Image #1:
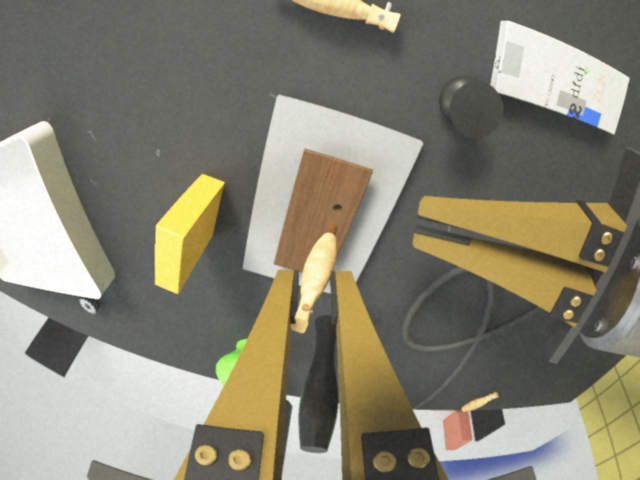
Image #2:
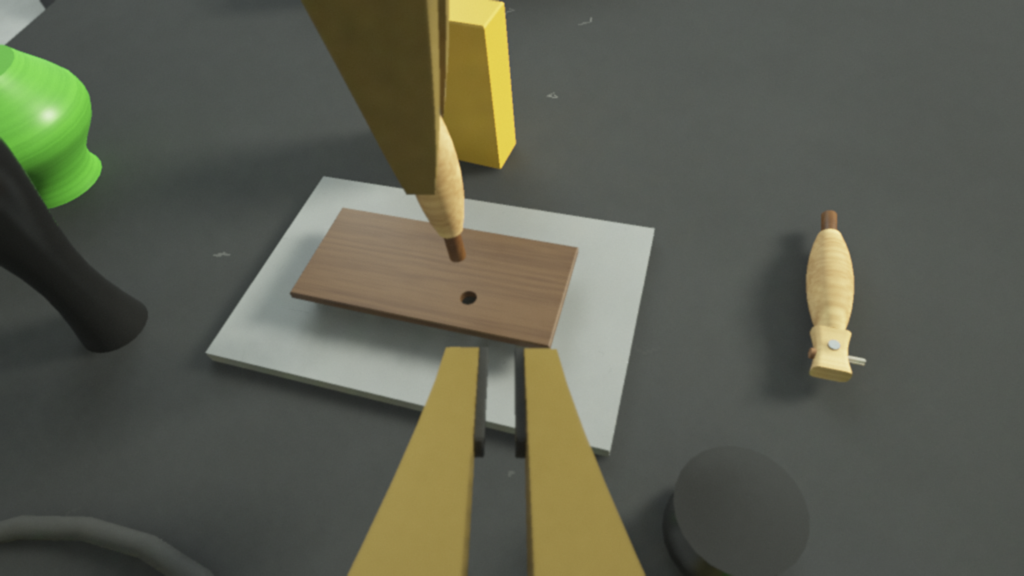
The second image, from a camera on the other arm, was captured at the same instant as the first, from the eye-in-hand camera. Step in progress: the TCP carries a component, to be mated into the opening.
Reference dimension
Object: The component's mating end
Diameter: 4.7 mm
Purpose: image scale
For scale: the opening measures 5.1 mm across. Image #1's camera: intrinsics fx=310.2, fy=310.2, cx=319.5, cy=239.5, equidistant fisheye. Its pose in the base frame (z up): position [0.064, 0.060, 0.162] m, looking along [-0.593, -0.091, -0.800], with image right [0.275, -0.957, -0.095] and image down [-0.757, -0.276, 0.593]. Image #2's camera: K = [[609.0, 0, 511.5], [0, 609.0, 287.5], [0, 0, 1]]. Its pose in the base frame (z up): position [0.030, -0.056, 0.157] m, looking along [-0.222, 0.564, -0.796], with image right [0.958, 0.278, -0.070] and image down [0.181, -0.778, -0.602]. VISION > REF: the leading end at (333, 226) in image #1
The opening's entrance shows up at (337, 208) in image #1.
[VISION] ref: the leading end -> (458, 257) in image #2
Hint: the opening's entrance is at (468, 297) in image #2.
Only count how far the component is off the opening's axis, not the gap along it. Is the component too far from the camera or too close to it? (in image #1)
Too far from the camera, by 0.8 mm.
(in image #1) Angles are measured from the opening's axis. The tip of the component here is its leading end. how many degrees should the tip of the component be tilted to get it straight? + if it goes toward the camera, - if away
-5.2°
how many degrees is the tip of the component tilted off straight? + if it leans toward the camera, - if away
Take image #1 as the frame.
+5.2°
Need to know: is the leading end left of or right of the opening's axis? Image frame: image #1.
left
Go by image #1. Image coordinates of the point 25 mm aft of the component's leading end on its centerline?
(321, 260)
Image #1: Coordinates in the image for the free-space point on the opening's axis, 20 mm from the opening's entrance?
(335, 228)
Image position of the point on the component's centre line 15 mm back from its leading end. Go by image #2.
(445, 213)
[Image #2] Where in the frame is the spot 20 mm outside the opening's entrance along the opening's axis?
(459, 253)
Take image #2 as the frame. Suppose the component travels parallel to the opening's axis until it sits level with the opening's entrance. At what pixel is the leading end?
(466, 294)
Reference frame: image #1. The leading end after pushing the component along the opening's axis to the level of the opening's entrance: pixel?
(335, 209)
